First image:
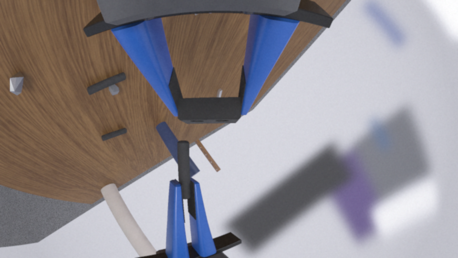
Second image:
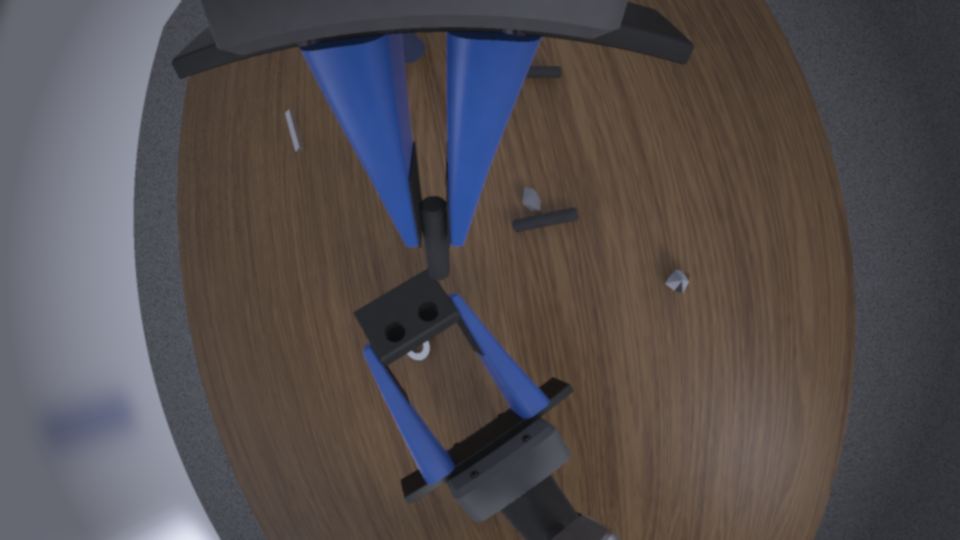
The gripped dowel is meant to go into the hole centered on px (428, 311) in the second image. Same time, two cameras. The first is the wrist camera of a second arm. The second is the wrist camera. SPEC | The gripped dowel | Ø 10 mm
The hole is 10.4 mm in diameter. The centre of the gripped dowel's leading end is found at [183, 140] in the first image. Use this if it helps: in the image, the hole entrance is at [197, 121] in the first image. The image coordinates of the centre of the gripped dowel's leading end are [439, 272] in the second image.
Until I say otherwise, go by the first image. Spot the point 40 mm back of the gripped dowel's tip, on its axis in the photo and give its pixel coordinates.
[184, 187]

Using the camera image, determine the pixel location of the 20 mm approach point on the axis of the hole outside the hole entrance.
[197, 147]

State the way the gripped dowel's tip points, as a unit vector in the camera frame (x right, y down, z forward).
[0.01, -1.00, -0.01]

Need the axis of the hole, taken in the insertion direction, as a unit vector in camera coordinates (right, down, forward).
[-0.02, -1.00, 0.07]

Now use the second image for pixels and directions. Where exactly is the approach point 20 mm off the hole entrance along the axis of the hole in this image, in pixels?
[425, 297]

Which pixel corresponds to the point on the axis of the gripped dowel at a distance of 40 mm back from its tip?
[434, 220]

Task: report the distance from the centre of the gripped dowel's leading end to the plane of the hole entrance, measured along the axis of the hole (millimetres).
14.7 mm

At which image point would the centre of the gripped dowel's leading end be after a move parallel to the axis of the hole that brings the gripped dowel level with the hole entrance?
[440, 284]

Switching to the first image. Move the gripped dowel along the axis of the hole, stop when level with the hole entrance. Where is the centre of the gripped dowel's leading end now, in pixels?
[183, 122]

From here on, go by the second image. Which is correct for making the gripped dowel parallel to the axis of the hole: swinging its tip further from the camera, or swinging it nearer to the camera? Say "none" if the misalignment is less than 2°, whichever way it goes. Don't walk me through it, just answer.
Further

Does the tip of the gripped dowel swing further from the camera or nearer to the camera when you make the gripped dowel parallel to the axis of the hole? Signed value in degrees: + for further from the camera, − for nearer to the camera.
+4

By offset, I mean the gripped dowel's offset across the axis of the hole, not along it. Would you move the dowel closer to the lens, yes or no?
Yes

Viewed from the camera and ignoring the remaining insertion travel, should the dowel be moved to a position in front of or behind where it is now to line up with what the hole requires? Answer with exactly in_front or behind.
in_front

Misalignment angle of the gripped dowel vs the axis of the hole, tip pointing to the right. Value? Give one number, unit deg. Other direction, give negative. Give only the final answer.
+1

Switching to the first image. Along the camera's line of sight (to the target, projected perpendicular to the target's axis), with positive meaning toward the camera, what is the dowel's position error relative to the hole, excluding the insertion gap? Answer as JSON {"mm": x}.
{"mm": -11.1}

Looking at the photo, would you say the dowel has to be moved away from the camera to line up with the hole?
No

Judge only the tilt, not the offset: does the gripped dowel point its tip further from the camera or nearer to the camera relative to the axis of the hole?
Nearer
